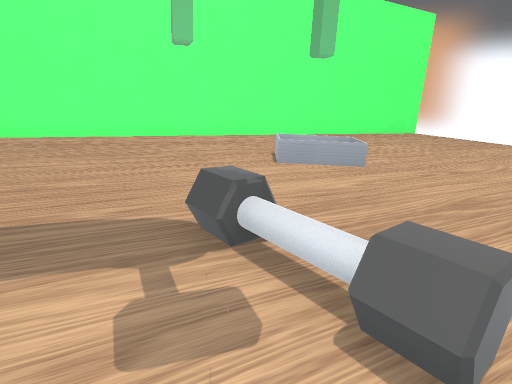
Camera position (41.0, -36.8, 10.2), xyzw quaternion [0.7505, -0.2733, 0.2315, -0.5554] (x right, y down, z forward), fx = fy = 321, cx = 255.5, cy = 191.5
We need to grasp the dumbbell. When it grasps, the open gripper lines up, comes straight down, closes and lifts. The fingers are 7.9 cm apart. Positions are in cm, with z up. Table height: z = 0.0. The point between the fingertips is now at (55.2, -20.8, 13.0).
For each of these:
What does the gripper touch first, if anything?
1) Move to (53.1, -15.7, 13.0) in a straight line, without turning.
Nothing
